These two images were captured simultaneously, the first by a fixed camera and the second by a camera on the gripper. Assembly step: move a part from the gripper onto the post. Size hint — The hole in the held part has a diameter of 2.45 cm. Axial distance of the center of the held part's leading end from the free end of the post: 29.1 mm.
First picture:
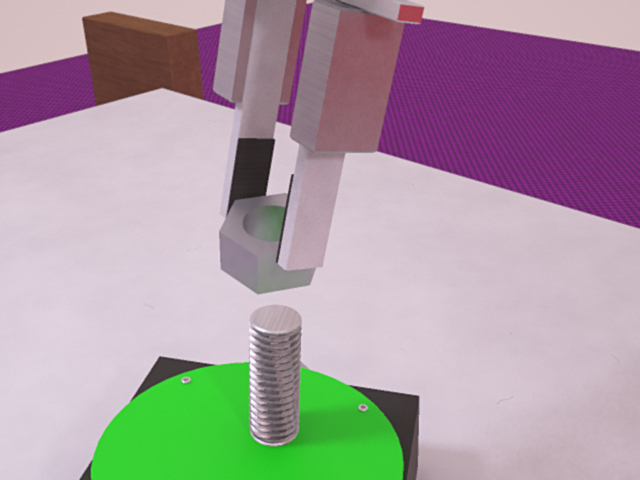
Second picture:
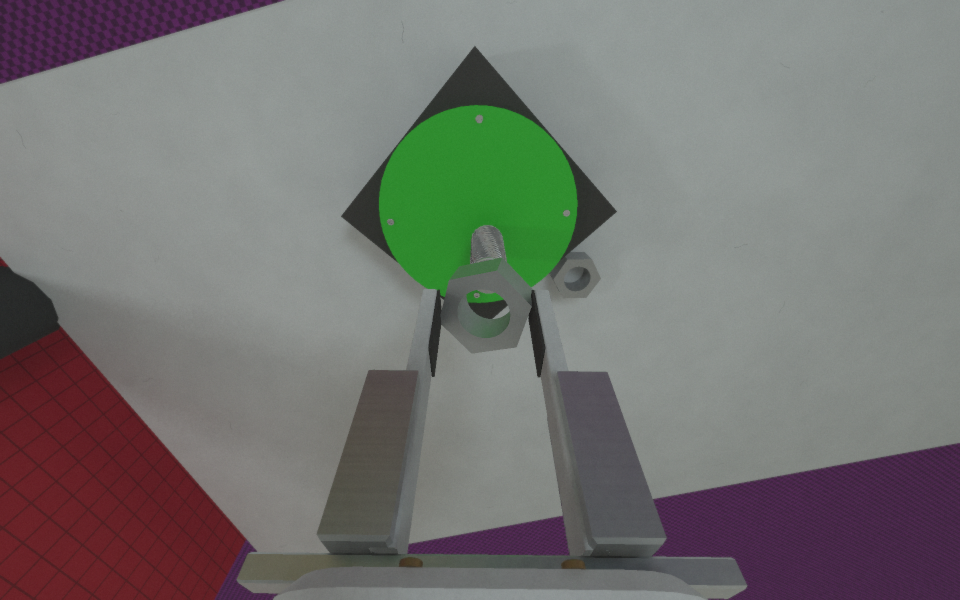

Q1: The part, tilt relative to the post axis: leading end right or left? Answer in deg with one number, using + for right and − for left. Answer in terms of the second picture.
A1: 9
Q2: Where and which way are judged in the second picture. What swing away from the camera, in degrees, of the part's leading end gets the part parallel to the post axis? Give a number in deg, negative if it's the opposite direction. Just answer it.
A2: -6
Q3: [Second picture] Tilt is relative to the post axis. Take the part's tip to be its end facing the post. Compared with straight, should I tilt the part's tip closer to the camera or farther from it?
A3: Closer to the camera.
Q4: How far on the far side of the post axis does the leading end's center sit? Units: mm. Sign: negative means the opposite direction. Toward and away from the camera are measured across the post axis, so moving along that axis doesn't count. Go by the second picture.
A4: -2
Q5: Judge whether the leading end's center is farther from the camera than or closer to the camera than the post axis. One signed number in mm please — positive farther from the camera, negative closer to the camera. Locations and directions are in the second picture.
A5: -2
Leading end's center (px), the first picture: (271, 261)
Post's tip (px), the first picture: (275, 317)
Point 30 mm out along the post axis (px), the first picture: (276, 258)
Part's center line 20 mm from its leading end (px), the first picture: (272, 223)
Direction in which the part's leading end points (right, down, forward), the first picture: [-0.04, 0.78, 0.63]
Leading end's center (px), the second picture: (490, 297)
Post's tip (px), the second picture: (488, 276)
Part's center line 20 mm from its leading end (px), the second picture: (483, 314)
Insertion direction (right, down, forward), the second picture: [0.01, -0.48, 0.88]
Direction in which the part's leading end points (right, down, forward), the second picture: [0.18, -0.38, 0.91]
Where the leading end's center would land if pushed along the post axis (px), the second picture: (488, 273)
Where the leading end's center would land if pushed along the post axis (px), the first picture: (271, 318)
